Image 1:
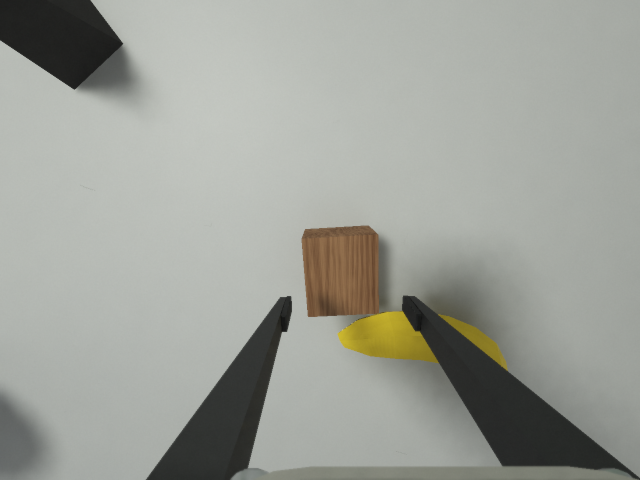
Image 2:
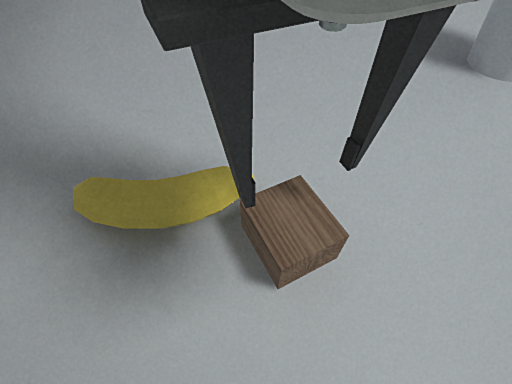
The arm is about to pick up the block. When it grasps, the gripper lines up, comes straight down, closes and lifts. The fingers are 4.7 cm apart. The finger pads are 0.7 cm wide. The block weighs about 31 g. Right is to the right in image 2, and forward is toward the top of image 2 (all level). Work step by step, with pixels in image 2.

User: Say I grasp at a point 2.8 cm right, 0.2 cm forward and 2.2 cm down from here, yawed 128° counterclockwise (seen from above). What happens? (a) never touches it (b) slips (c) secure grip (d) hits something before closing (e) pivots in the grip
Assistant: Open fingertips: [305, 189] and [394, 224]
Their height above the table: 3.5 cm
Way in: clear.
Between the pads: nothing. They close 0.8 cm short of it.
Answer: a
